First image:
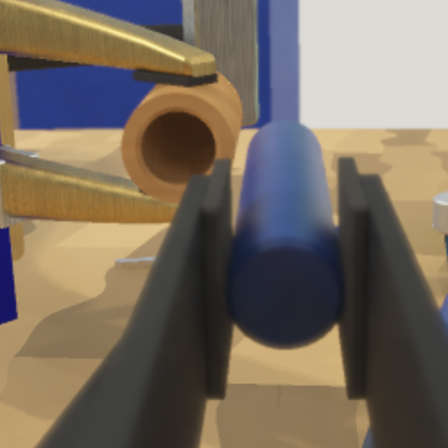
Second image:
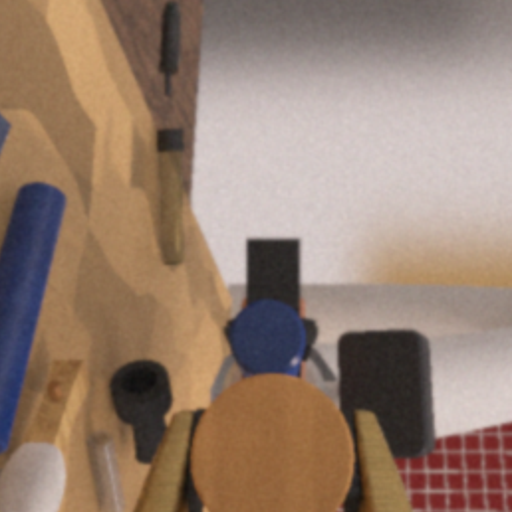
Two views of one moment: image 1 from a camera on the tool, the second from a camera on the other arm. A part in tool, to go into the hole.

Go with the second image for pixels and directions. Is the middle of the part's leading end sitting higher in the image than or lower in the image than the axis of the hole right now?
higher
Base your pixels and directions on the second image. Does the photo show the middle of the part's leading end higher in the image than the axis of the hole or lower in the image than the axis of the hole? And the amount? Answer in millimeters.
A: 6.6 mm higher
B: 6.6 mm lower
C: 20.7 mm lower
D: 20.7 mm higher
D
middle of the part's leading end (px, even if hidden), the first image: (284, 155)
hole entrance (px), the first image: (177, 149)
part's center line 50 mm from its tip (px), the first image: (284, 230)
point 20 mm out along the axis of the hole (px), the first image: (166, 173)
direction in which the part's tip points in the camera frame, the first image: [0.03, -0.30, 0.95]
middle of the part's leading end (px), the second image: (267, 337)
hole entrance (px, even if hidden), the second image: (273, 453)
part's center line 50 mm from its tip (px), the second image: (269, 361)
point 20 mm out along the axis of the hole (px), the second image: (274, 452)
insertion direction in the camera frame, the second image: [0.00, -0.29, -0.96]
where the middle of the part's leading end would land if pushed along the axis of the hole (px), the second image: (267, 336)
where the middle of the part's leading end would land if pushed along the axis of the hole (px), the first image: (284, 154)
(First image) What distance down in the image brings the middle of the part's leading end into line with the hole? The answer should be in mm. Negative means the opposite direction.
-0.9
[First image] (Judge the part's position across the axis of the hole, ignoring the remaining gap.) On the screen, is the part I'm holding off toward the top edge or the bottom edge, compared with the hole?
bottom
